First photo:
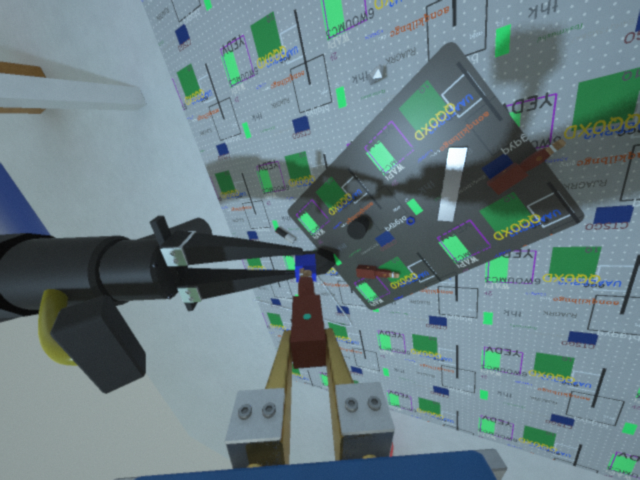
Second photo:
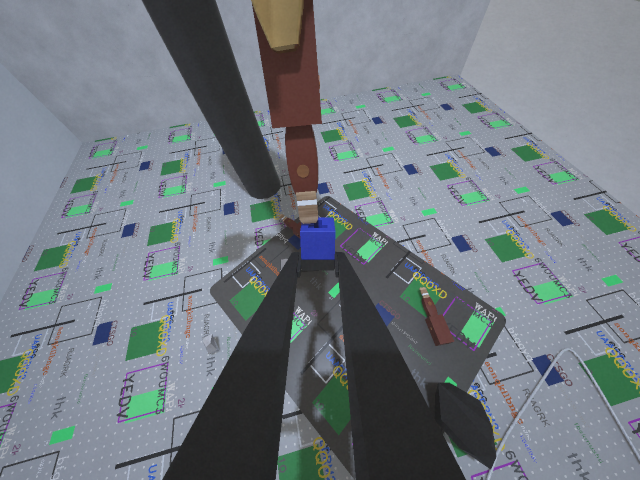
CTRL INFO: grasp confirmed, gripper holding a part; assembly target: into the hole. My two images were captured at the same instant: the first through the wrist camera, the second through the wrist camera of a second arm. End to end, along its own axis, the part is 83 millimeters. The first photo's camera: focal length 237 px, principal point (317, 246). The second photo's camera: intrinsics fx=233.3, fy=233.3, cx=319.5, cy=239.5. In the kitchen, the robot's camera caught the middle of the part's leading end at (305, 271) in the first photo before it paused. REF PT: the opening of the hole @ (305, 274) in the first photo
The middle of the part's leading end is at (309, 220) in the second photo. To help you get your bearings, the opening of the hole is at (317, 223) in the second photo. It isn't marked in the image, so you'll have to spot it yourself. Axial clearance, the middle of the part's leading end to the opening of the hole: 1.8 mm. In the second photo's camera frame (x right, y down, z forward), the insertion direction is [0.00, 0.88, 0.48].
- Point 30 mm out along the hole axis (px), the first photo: (306, 298)
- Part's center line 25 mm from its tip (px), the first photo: (306, 289)
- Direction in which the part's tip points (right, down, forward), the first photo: [-0.07, -0.43, 0.90]
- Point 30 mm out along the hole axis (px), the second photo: (317, 165)
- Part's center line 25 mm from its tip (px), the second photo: (304, 172)
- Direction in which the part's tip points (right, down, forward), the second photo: [0.09, 0.88, 0.47]
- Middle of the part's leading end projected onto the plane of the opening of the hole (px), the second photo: (309, 223)
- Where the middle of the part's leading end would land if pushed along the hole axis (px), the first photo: (305, 270)

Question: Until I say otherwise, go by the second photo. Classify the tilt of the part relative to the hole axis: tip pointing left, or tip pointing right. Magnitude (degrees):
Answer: 5° right
